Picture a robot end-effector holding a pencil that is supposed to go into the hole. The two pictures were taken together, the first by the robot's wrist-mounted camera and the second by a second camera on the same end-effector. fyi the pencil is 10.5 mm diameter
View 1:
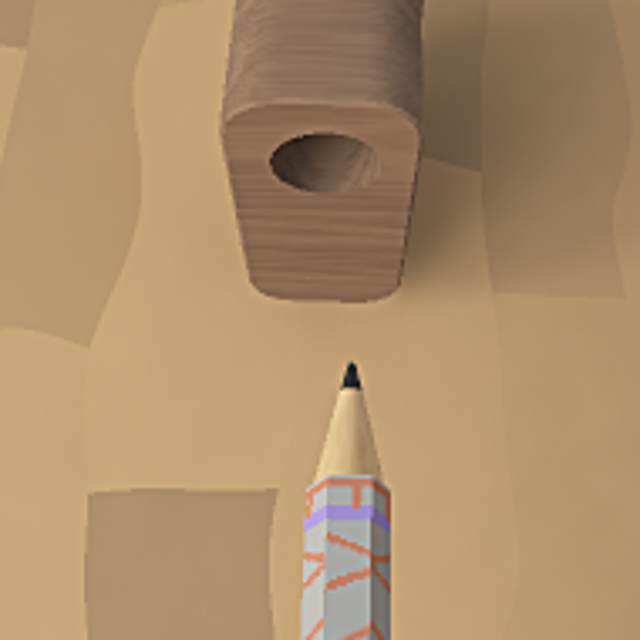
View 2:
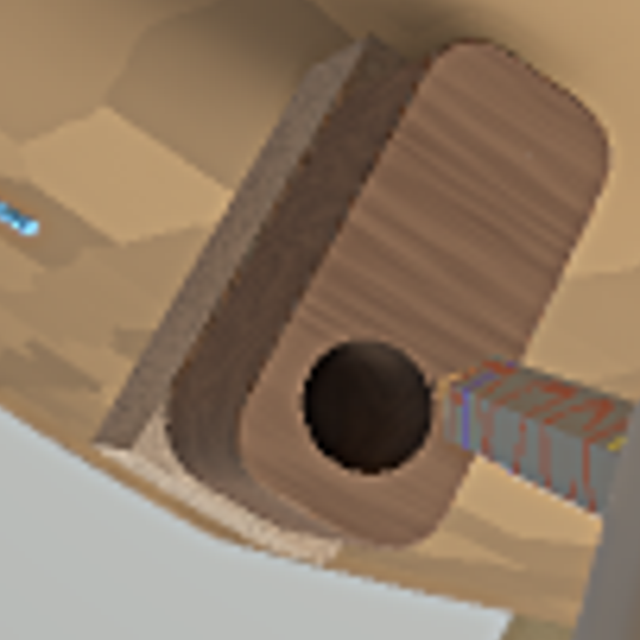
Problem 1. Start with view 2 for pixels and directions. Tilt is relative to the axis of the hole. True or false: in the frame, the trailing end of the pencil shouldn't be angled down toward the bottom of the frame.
True
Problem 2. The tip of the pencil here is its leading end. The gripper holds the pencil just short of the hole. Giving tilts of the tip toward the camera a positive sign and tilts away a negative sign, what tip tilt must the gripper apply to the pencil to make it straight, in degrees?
+6°
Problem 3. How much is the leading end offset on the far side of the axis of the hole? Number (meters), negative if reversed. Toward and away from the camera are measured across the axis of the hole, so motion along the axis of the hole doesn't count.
-0.0040
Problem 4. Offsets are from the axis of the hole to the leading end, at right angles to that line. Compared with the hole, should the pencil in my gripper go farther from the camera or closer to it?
It should go farther from the camera.
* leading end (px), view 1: (351, 364)
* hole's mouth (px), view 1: (326, 165)
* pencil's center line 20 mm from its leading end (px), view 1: (348, 504)
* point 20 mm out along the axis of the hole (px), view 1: (320, 286)
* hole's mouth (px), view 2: (368, 406)
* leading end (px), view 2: (437, 384)
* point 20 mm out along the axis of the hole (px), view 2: (432, 405)
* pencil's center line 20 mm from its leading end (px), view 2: (503, 413)
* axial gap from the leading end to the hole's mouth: 0.0315 m
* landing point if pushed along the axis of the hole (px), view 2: (335, 388)
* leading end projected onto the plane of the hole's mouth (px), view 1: (357, 165)
